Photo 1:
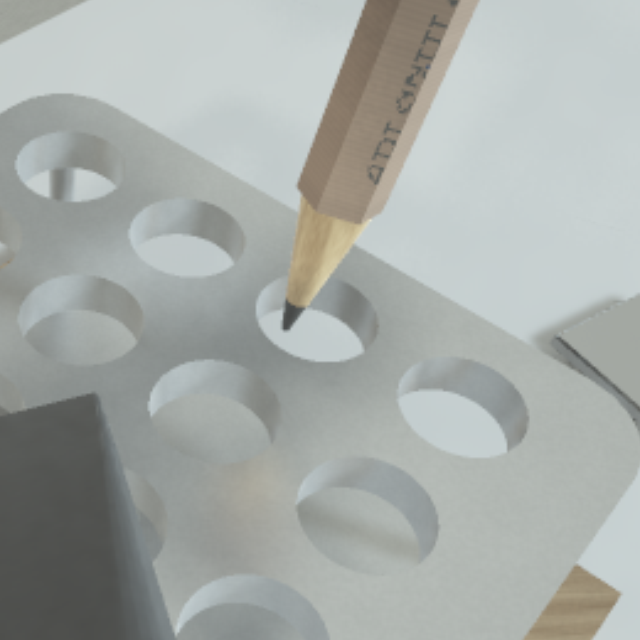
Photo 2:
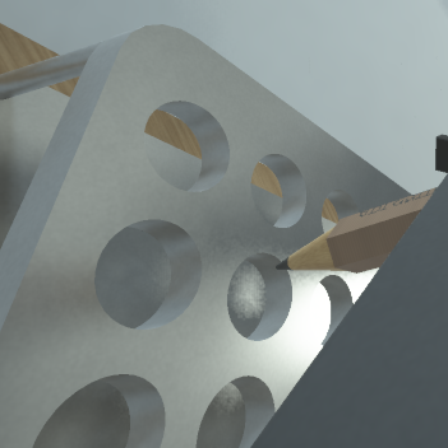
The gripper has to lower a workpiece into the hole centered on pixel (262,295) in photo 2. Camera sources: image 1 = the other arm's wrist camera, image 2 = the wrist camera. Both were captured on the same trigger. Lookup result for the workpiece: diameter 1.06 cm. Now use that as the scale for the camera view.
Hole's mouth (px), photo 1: [215, 409]
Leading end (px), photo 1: [285, 328]
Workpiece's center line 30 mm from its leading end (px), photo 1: [375, 111]
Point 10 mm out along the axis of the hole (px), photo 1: [226, 361]
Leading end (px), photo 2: [278, 267]
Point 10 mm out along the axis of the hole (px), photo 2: [301, 289]
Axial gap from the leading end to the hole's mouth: 11 mm
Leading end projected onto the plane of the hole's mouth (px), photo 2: [232, 275]
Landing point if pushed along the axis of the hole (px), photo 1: [268, 384]

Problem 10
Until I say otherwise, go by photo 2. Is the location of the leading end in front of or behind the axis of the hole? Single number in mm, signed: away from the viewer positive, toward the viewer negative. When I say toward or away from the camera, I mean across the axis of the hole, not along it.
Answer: -8

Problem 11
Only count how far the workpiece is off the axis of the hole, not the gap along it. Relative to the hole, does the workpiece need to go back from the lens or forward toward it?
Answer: Back from the lens, 8 mm.

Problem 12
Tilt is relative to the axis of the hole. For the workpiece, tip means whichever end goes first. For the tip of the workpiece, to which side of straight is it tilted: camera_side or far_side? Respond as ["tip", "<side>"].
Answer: ["tip", "far_side"]

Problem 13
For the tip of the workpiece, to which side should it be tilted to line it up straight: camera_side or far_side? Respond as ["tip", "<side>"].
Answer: ["tip", "camera_side"]

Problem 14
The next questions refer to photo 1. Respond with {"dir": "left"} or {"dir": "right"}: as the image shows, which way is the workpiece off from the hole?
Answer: {"dir": "right"}

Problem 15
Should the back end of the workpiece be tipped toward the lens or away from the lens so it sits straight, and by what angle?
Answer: Toward the lens, 11°

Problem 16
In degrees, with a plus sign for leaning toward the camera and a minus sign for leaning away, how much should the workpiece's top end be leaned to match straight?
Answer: +11°

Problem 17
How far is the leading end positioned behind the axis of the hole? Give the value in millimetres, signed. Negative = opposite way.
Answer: +7
